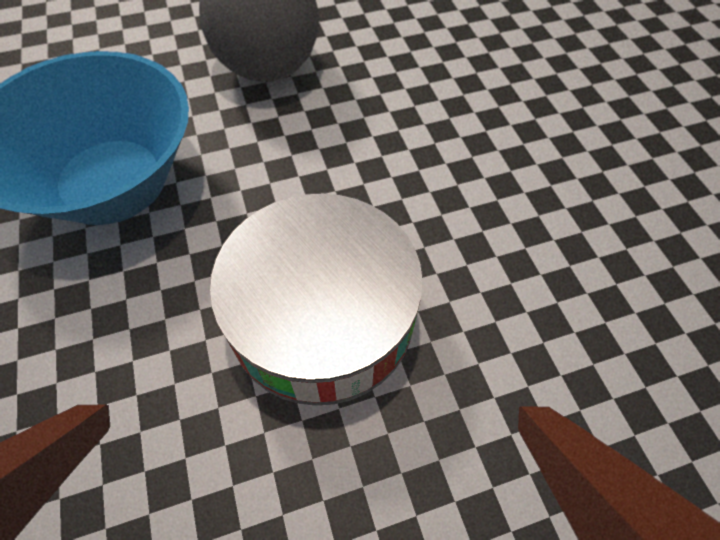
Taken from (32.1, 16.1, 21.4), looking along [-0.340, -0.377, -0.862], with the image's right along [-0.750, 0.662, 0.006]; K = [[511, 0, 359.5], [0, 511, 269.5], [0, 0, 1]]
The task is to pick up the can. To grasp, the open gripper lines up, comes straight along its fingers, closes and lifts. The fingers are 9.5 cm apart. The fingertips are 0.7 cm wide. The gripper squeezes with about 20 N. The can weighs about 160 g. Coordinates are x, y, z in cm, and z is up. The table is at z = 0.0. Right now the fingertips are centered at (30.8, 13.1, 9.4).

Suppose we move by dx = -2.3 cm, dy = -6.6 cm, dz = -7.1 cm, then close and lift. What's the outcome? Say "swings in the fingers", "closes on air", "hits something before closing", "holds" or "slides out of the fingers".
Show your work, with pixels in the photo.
Open fingertips: (154, 303) and (383, 304)
Their height above the table: 2.4 cm
Way in: a finger hits the can at (397, 321).
Answer: hits something before closing
